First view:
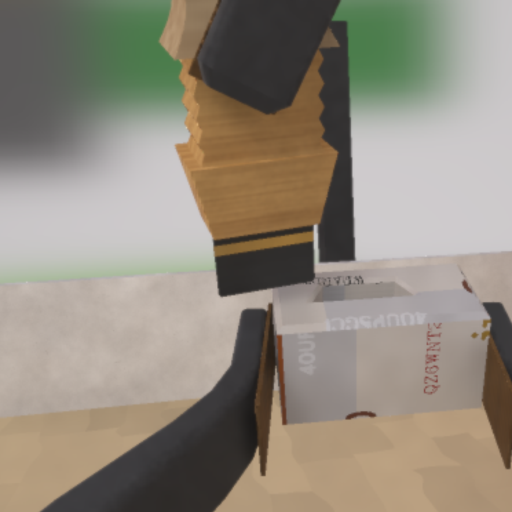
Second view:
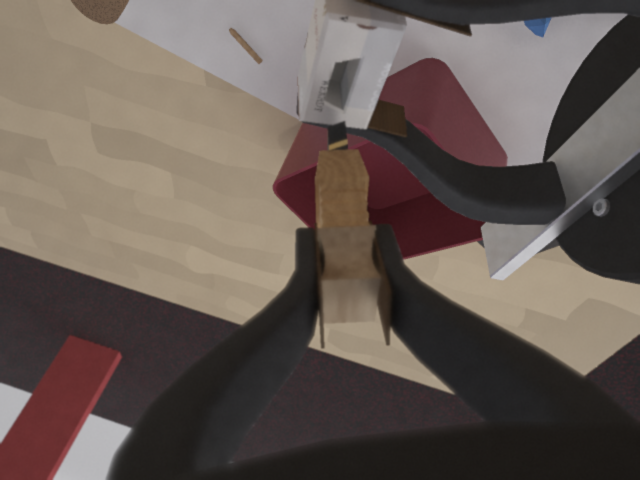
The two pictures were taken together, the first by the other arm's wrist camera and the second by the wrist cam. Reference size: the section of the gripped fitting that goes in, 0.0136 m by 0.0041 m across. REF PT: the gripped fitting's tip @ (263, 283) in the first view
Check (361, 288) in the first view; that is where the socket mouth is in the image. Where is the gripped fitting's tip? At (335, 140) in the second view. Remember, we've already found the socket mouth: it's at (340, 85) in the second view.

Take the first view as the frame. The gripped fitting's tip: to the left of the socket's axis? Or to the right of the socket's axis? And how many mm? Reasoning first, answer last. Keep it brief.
Leading end at (263, 283), socket at (361, 288)
Gap along the axis ≈ 3.1 mm
Pushed straight in, it lands at (265, 302)
Its miss has a component of 96.5 px to the left
Scale that way ≈ 6.99 px/mm
Offset = 96.5 / 6.99 = 13.8 mm
Answer: 13.8 mm left
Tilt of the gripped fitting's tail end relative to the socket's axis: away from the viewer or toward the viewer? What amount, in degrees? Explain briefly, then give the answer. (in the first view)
Leading end at (263, 283)
20 mm back along its center line: (254, 140)
If it were straight, that would be at (254, 140)
The difference has a component of 0.0 px toward the viewer
At about 2.44 px/mm, that's 0.0 / 2.44 = 0.0 mm
Its tail end leans asin(0.0 / 20) = 0° that way
Answer: 0 degrees
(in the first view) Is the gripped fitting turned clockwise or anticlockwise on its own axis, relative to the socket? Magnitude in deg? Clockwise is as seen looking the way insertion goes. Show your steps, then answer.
Across its leading end, its midline runs from (219, 290) to (306, 275)
Matched to the socket, that would run from (218, 286) to (308, 280)
So it's rolled about 13° anticlockwise
Answer: 13 degrees anticlockwise
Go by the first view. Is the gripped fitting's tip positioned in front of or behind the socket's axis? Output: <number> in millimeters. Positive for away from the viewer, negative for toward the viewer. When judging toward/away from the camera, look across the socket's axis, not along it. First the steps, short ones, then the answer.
The first view: leading end at (263, 283), socket at (361, 288)
The second view: leading end at (335, 140), socket at (340, 85)
Let g be the gap along the axis, d the offset away from the first view's camera, and s the offset to the right in the first view
s ≈ -13.8 mm
In the first view it looks 0.7 mm out along the axis: 0.88 g + 0.47 d + 0.03 s = 0.7
In the second view it looks -2.4 mm across the axis (right is positive): -0.92 d + 0.39 s = -2.4
Solving: g = 3.0 mm, d = -3.2 mm
Answer: -3.2
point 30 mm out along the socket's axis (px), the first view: (362, 75)
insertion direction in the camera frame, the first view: [0.01, 0.86, 0.52]
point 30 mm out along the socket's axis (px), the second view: (351, 193)
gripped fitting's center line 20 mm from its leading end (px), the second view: (341, 207)
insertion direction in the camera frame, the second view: [-0.05, -0.84, 0.54]
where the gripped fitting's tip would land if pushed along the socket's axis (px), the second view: (335, 131)
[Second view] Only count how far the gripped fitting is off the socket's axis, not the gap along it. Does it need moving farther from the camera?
No.
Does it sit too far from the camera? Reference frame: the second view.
Yes.
